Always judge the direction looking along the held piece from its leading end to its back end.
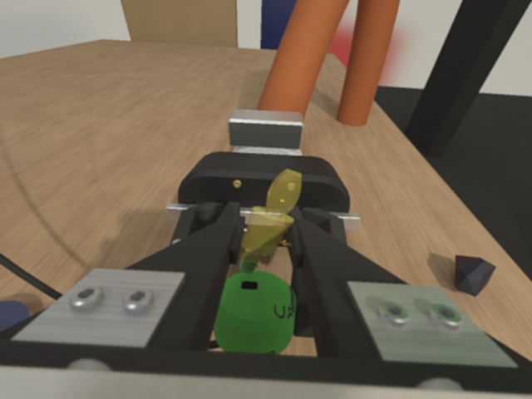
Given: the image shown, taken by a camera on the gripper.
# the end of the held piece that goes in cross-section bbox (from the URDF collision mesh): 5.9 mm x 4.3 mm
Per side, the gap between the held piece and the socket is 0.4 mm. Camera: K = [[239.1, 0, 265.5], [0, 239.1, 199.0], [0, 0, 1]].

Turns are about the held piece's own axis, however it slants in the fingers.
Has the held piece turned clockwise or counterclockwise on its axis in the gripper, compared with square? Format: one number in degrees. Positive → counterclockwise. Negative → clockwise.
3.3
